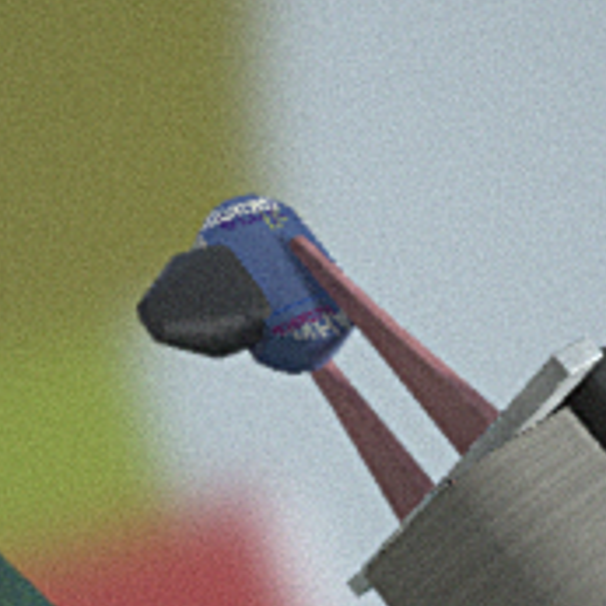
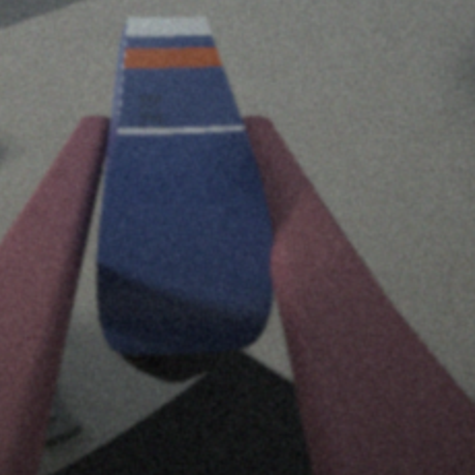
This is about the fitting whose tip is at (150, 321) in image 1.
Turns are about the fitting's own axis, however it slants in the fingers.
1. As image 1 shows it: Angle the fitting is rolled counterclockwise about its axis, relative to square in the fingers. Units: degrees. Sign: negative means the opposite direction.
-3
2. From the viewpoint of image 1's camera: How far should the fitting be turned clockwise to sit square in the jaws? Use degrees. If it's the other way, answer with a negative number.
-3
